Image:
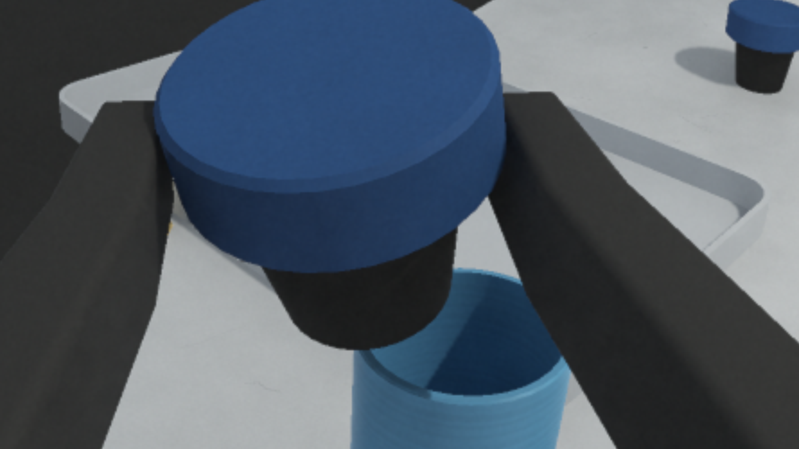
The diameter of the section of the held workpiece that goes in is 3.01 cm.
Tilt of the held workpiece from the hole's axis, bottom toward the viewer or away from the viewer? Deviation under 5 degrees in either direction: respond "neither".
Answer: Away

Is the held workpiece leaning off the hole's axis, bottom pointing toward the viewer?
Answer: No
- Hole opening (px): [465, 328]

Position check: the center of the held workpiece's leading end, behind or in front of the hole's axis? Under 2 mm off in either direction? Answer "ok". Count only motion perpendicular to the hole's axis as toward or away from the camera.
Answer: In front

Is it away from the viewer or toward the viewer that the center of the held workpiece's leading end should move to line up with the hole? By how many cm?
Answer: Away, 0.33 cm
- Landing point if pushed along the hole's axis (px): [365, 336]
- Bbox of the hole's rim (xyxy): [364, 272, 566, 395]

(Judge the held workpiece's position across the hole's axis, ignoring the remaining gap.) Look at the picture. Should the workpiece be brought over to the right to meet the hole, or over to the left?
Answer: right

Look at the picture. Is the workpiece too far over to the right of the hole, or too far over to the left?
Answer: left

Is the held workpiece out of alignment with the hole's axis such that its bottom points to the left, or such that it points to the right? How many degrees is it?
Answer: Right, 8 degrees

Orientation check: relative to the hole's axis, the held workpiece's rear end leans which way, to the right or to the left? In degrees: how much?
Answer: Left, 8 degrees
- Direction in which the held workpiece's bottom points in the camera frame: [0.19, 0.83, 0.52]
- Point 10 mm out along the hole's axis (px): [471, 275]
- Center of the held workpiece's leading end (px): [367, 284]
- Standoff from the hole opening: 0.96 cm
